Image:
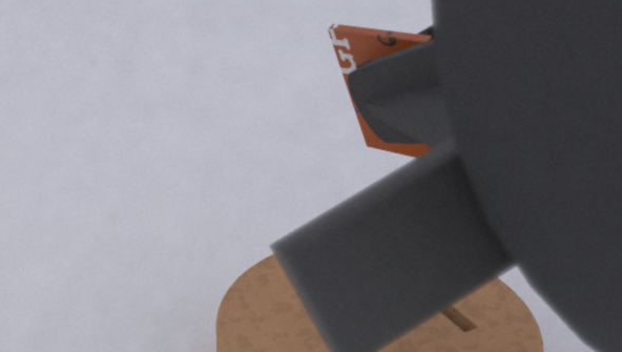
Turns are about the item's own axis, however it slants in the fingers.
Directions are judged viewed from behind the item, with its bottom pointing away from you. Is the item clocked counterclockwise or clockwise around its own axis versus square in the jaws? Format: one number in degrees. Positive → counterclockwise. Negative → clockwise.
25
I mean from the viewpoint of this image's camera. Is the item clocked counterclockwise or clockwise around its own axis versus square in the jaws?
Counterclockwise
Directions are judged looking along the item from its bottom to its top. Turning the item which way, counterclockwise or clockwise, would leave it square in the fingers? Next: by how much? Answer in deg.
Counterclockwise, 25°
